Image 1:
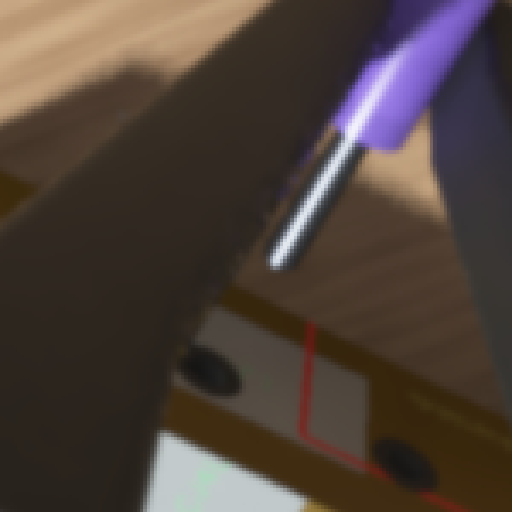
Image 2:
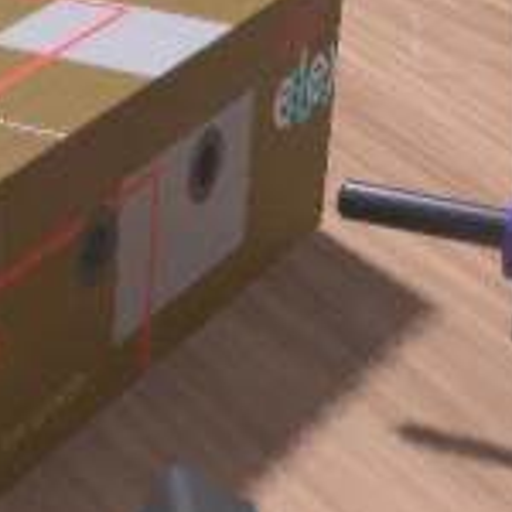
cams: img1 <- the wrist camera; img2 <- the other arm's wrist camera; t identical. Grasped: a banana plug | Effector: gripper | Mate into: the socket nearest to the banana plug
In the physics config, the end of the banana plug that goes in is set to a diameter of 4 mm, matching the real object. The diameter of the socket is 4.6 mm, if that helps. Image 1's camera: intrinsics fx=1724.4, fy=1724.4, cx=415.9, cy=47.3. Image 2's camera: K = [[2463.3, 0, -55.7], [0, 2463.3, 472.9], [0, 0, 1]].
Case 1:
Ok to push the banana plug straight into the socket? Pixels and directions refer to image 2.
Yes. It's lined up and straight, so push it straight in.
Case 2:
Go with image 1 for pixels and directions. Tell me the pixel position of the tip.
(277, 261)
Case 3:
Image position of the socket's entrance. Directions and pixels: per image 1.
(207, 370)
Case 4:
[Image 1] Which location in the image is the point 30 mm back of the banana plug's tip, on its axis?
(423, 22)
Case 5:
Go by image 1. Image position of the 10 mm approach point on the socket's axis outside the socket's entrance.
(253, 298)
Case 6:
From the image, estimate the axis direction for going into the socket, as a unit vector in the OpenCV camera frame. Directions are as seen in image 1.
[-0.51, 0.80, 0.32]
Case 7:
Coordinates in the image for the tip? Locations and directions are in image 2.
(341, 198)
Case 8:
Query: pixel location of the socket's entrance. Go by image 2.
(205, 165)
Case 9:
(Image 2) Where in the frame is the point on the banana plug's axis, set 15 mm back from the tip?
(487, 226)
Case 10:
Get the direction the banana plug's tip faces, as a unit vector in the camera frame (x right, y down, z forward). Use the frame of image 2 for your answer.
[-0.87, -0.23, 0.44]
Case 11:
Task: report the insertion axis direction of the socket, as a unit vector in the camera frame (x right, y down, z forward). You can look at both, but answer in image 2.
[-0.86, -0.26, 0.45]
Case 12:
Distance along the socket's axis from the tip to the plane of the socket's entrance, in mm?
14.9 mm
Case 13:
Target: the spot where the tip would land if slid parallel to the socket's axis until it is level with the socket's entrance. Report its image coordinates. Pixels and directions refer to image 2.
(204, 167)
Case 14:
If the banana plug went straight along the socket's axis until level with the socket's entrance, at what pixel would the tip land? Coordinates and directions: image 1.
(208, 370)
